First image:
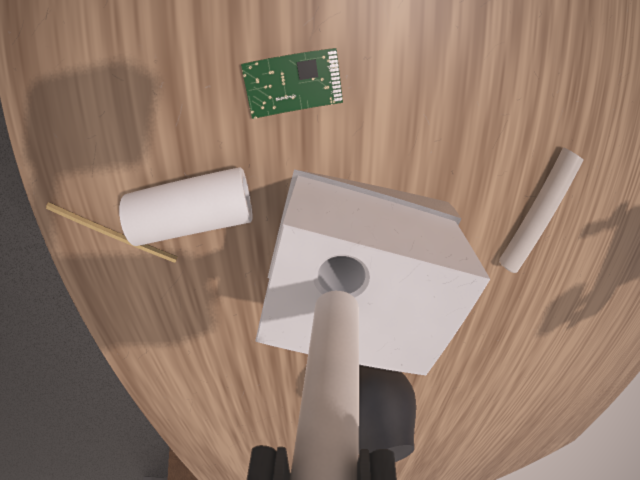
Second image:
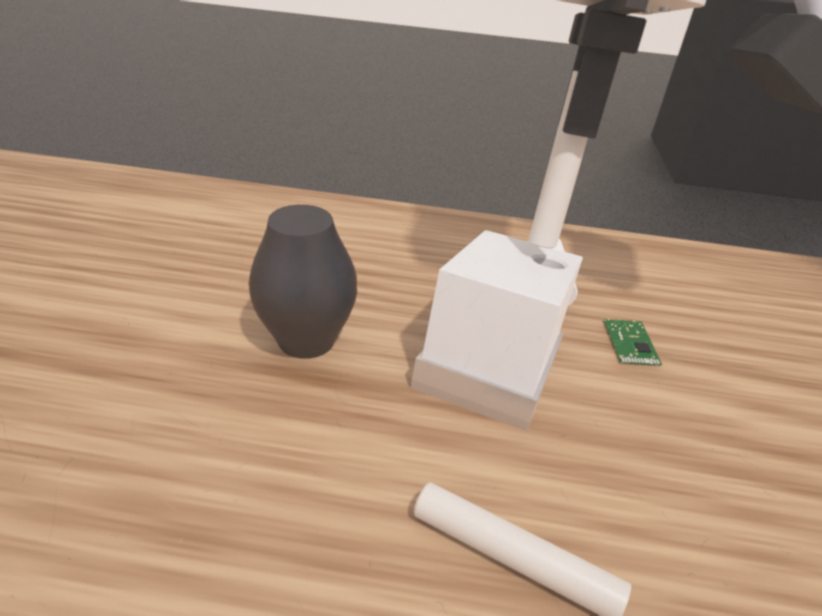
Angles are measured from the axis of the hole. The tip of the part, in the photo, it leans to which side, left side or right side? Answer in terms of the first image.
right
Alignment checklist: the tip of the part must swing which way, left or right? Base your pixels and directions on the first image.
left
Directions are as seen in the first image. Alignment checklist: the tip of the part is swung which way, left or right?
right
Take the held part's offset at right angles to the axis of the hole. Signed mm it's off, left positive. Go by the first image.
1.7 mm
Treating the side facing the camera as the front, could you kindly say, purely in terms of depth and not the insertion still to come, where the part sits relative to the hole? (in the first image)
Behind it
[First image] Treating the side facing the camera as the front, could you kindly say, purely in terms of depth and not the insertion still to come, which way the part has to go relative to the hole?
Toward the front
